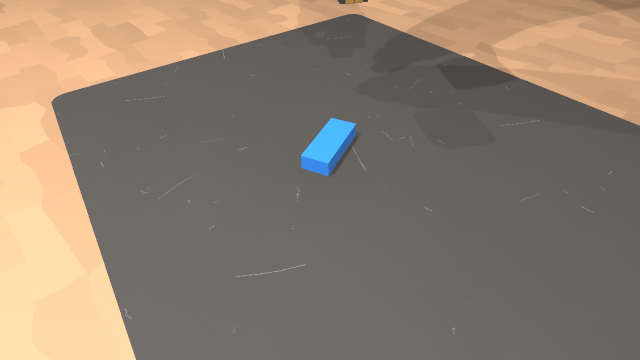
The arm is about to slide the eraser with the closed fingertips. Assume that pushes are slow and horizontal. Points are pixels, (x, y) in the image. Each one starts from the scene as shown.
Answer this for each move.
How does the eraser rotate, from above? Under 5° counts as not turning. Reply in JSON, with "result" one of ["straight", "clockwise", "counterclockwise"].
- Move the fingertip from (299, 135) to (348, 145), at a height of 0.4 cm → {"result": "clockwise"}
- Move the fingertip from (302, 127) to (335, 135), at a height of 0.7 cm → {"result": "clockwise"}
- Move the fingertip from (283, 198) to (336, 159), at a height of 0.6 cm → {"result": "counterclockwise"}
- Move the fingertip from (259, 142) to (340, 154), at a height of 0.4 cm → {"result": "counterclockwise"}
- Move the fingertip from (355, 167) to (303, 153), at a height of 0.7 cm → {"result": "clockwise"}
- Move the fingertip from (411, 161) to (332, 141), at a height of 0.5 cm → {"result": "counterclockwise"}
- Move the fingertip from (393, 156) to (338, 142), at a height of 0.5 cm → {"result": "counterclockwise"}
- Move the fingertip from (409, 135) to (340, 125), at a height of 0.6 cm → {"result": "counterclockwise"}
